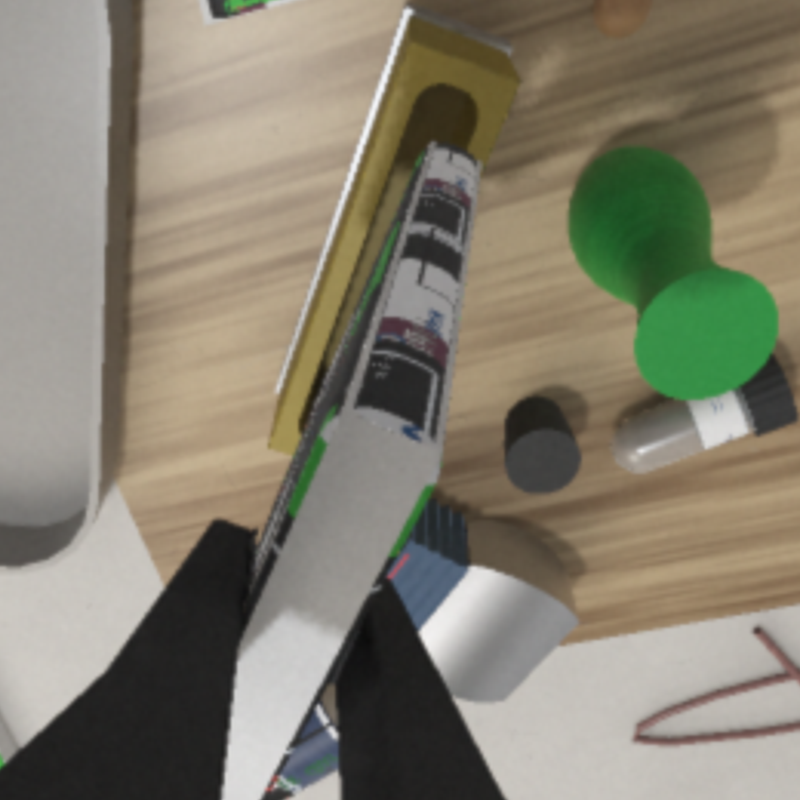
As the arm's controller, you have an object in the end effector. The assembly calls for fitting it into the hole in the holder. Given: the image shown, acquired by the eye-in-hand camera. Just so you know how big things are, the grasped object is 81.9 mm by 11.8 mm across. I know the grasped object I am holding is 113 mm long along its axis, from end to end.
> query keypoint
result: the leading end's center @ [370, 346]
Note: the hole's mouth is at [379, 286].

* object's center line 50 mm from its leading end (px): [334, 462]
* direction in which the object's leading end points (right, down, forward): [0.18, -0.57, 0.80]
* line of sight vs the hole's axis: 20°
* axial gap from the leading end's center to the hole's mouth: 22 mm
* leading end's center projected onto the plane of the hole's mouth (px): [373, 306]
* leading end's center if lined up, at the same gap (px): [377, 325]

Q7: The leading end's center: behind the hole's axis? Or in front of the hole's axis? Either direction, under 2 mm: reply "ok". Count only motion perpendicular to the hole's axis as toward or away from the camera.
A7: behind

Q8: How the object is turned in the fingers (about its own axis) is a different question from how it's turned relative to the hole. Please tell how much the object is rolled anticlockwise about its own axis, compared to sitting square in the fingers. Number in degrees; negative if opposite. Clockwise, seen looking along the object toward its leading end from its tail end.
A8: 0

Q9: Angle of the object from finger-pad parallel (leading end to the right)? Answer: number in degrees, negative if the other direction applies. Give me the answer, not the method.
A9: 5

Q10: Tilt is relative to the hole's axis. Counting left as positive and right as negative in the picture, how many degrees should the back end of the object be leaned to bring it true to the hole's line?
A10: -6°

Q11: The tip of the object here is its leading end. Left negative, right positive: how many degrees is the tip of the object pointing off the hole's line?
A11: 6°

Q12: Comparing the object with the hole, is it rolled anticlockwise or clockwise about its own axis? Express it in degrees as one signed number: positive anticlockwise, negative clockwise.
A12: -2
